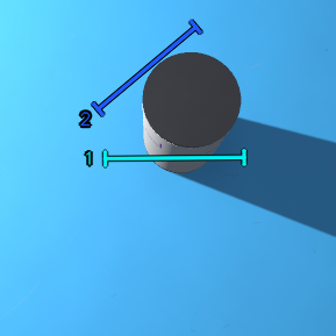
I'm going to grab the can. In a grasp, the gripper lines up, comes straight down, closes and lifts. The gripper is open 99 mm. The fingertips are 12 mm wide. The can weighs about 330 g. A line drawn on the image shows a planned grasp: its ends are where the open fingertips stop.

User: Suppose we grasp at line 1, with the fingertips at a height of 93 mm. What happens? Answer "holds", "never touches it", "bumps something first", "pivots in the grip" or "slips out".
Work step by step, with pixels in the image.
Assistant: Open fingertips: [105, 158] and [244, 157]
Way in: clear.
The fingers overlap it by 29 mm from their tips.
They meet a corner or a slope.
That's too steep for friction to hold.
Answer: slips out
